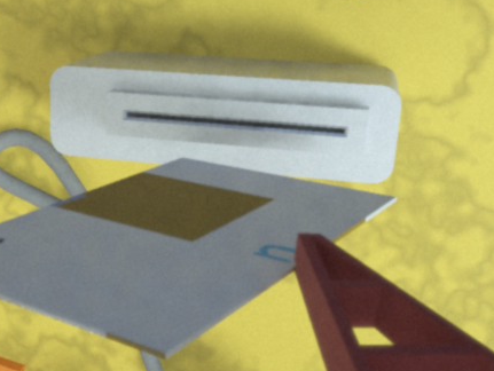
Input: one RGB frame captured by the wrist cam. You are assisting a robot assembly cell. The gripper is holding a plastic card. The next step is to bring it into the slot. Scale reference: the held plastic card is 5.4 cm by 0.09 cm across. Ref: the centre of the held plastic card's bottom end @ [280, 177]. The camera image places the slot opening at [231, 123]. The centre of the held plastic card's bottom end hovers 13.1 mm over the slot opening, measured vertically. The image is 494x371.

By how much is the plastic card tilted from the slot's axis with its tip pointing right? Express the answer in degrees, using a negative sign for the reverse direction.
21
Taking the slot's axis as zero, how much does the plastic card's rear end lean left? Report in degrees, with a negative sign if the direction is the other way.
21
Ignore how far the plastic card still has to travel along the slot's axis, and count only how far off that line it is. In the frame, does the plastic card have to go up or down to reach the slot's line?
It has to go up in the frame.
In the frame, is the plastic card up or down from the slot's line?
It's down from the line in the frame.
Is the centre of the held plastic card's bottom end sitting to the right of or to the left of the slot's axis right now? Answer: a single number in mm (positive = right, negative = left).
14
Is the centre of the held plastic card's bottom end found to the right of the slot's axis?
Yes
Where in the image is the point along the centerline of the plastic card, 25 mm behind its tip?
[225, 203]
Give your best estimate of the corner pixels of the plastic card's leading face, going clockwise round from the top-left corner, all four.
[187, 157], [390, 195], [390, 199], [187, 161]
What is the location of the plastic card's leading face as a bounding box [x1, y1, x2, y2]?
[187, 157, 390, 199]
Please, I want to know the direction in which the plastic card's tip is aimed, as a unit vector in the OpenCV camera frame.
[0.60, -0.25, 0.76]
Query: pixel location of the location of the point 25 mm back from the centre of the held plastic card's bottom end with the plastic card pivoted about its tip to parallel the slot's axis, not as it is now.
[267, 208]
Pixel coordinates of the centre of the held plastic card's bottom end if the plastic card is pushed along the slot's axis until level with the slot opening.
[286, 163]
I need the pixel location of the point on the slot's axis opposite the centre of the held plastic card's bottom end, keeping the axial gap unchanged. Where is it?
[221, 133]
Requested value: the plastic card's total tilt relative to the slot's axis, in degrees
21
